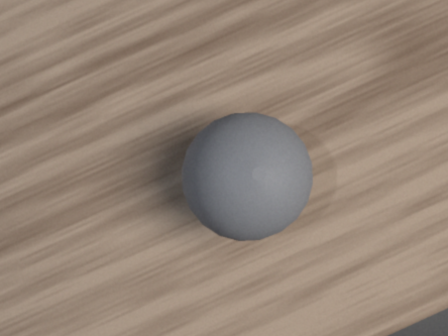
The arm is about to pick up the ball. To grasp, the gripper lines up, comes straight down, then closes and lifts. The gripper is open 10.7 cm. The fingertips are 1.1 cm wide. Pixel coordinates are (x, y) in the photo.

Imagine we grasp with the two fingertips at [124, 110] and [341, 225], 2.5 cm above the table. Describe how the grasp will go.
It's held firmly, and lifts cleanly.
